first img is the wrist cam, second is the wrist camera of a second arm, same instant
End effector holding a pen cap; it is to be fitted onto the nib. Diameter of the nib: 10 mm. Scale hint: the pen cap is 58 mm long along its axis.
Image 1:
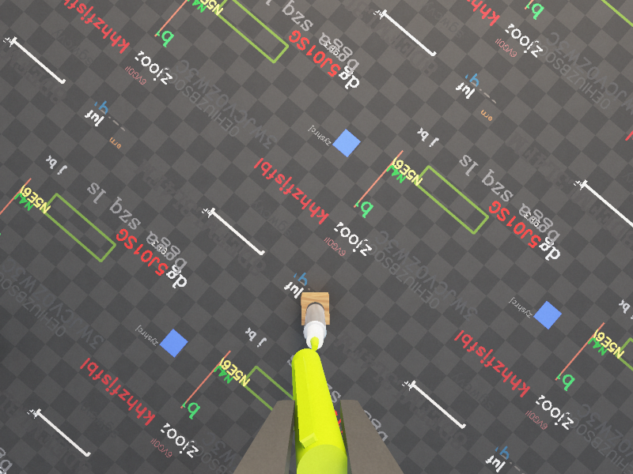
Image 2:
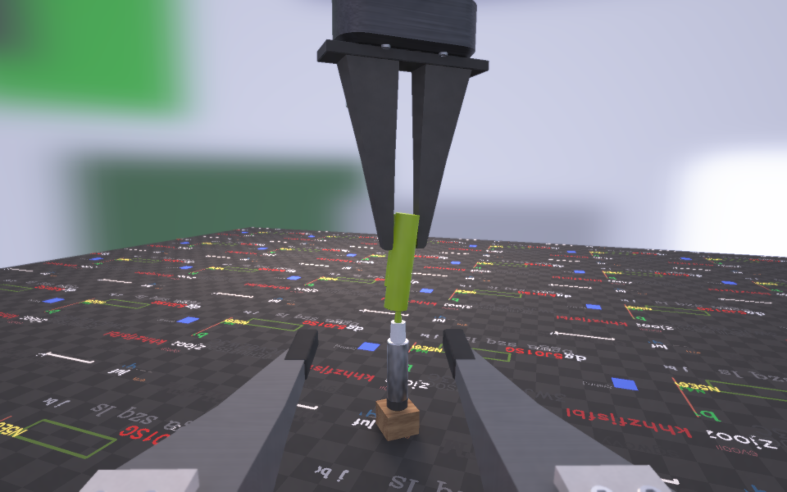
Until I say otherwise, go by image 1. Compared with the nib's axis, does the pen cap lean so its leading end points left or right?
left
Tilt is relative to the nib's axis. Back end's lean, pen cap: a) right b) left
a
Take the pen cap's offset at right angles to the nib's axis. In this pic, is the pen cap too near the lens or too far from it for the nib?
Too far
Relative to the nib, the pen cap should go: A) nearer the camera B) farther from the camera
A
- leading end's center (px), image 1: [306, 362]
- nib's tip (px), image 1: [314, 347]
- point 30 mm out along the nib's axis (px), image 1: [314, 381]
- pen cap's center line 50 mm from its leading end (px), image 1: [319, 447]
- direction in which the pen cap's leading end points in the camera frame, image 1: [-0.12, 0.01, 0.99]
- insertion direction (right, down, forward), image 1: [0.00, 0.01, 1.00]
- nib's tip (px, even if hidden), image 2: [398, 309]
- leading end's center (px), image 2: [395, 308]
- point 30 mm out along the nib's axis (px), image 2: [398, 262]
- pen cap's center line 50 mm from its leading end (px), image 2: [406, 226]
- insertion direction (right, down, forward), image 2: [-0.01, 0.99, 0.16]
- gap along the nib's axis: 3 mm
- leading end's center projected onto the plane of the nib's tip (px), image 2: [395, 312]
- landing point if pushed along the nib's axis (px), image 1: [306, 359]
